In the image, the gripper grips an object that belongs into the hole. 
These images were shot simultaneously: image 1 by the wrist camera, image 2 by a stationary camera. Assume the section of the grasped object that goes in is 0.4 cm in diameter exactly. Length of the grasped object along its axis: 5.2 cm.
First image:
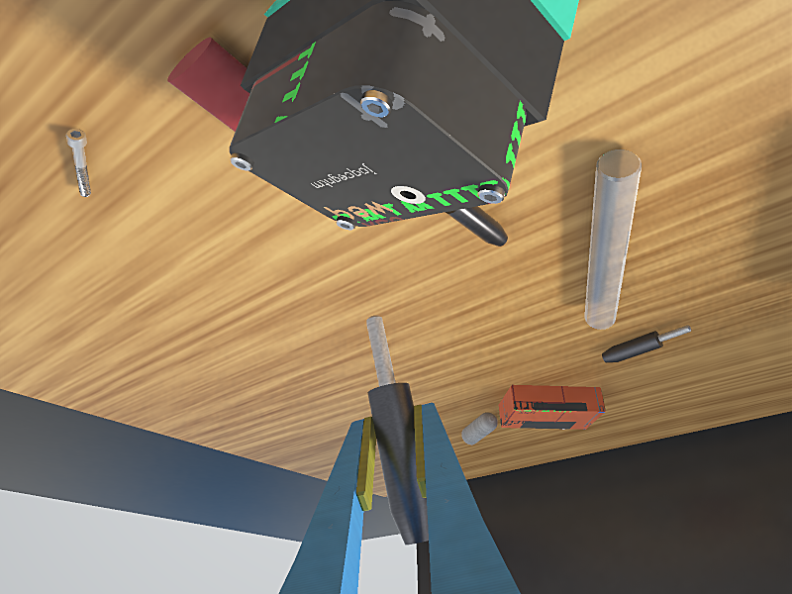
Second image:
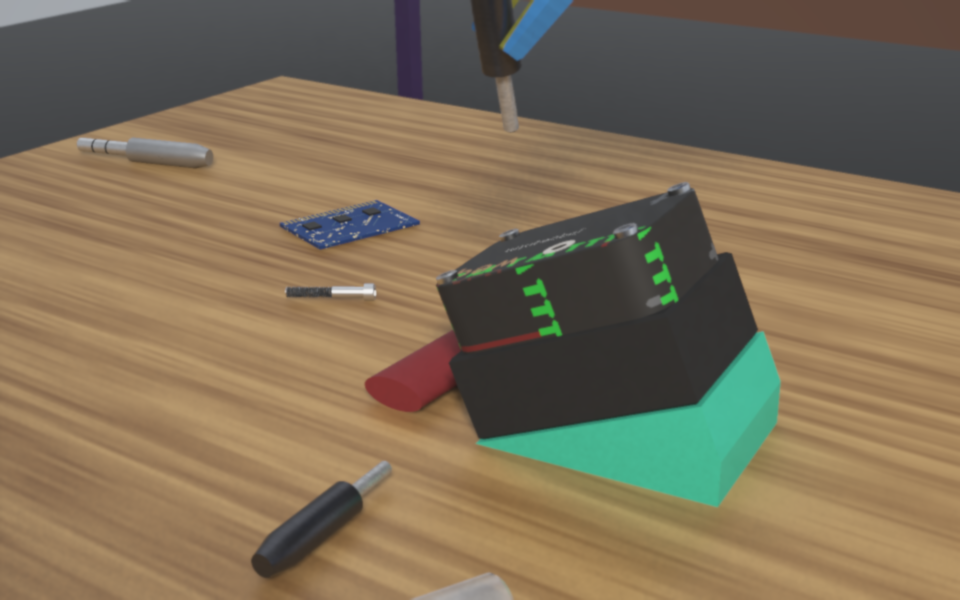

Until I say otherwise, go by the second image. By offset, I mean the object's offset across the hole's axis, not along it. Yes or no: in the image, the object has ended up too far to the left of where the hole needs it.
Yes
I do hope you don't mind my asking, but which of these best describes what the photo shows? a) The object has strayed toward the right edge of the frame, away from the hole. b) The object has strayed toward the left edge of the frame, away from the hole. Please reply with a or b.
b
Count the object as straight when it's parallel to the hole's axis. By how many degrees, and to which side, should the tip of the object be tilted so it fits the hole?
10° to the right
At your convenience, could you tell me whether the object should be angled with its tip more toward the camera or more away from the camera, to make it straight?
Toward
